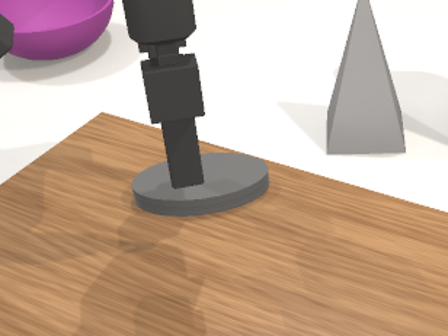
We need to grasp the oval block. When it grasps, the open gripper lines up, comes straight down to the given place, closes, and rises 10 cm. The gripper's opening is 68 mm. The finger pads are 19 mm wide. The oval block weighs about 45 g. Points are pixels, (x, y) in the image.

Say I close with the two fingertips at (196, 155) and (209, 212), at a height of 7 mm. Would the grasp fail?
No
